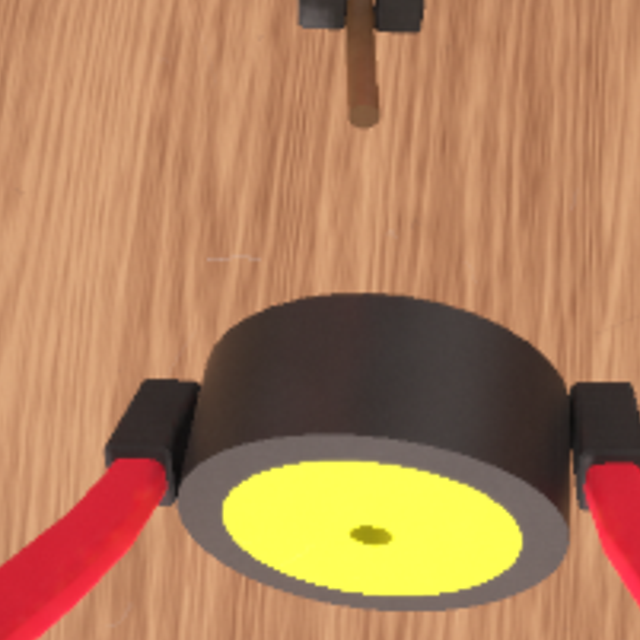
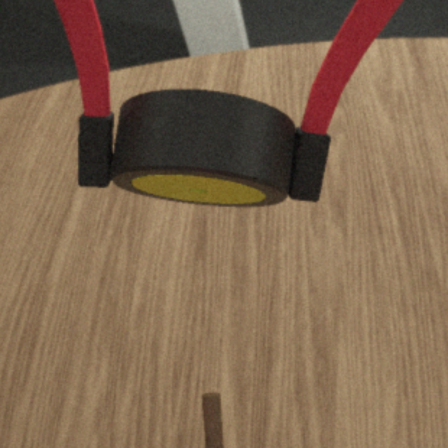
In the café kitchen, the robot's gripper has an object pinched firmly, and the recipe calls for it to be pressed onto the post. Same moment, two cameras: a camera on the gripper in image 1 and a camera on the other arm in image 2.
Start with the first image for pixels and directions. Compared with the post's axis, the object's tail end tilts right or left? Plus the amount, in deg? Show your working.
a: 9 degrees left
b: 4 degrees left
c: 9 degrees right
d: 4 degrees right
Leading end at [386, 400]
10 mm back along its center line: [378, 473]
If it were straight, that would be at [391, 471]
The difference has a component of 13.7 px left
At about 8.8 px/mm, that's 13.7 / 8.8 = 1.6 mm
Its tail end leans asin(1.6 / 10) = 9° that way, so its leading end points right
Final answer: a

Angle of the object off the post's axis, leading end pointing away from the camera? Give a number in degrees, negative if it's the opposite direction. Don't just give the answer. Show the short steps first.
Leading end at [386, 400]
10 mm back along its center line: [378, 473]
If it were straight, that would be at [391, 471]
The difference has a component of 1.6 px away from the camera
At about 4.54 px/mm, that's 1.6 / 4.54 = 0.4 mm
Its tail end leans asin(0.4 / 10) = 2° that way, so its leading end points towards the camera
Final answer: -2
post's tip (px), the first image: [364, 116]
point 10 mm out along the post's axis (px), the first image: [366, 164]
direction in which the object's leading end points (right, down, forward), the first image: [0.05, -0.71, 0.70]
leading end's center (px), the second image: [198, 190]
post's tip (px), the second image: [211, 394]
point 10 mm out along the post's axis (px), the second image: [208, 355]
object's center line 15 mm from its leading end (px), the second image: [205, 132]
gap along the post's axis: 50.3 mm
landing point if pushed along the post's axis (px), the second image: [208, 394]
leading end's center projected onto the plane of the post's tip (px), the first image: [368, 116]
